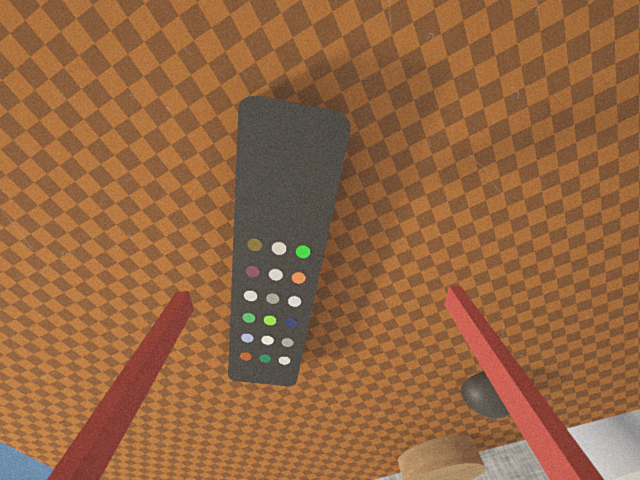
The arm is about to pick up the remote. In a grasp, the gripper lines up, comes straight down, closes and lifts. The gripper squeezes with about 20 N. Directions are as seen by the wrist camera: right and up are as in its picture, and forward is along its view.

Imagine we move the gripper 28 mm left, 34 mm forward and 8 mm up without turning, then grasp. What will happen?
It's held firmly, and lifts cleanly.
